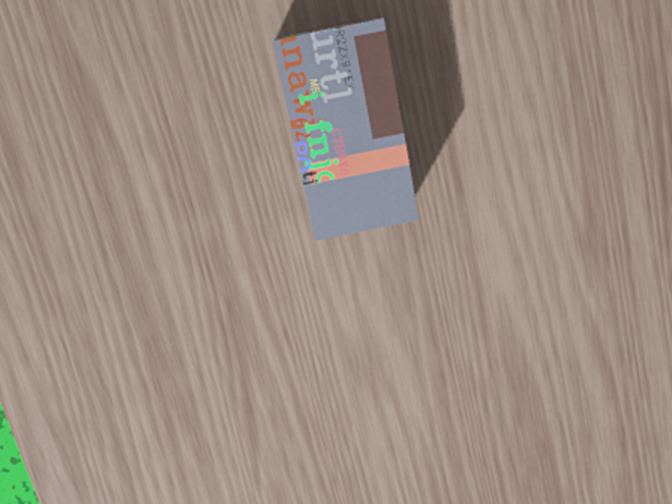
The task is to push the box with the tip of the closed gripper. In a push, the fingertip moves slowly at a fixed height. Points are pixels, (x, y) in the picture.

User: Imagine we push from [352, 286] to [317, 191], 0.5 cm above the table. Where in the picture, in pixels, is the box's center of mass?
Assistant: [346, 128]

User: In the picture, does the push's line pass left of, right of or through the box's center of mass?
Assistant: Left of it

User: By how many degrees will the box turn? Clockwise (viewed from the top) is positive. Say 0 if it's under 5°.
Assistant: 16
